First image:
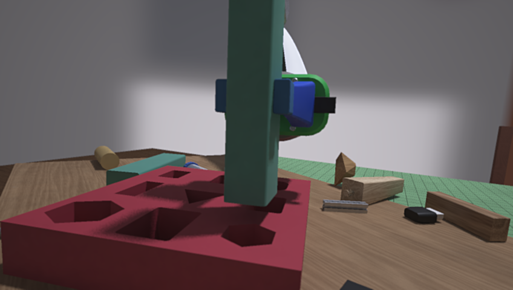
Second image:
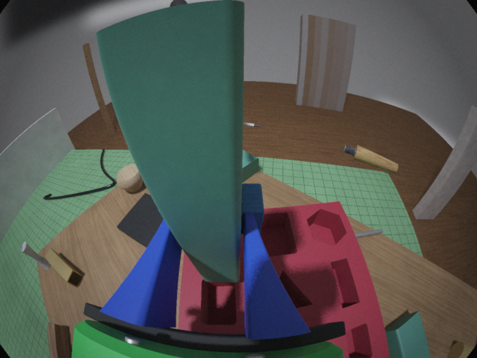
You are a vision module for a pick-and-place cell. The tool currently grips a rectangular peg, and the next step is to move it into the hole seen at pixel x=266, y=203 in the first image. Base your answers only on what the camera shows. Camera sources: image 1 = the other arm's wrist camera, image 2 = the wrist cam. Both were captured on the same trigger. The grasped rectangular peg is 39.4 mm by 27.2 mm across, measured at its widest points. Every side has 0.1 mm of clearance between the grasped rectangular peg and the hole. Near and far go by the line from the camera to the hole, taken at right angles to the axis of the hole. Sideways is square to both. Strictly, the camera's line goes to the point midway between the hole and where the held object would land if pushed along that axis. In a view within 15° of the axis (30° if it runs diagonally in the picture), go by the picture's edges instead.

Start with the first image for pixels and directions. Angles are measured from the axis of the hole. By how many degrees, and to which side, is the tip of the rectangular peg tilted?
2° to the right
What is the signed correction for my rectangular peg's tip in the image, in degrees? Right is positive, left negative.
-2°
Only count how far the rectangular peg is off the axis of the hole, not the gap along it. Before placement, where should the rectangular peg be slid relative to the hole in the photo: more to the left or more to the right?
It should be slid more to the right.
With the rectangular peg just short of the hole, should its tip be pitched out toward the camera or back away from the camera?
Back away from the camera
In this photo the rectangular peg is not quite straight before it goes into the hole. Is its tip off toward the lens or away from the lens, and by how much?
Toward the lens, 2°
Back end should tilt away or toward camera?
toward
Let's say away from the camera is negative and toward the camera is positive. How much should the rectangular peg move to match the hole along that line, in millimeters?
-31.4 mm
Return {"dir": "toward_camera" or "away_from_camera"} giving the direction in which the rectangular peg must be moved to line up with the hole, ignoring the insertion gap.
{"dir": "away_from_camera"}
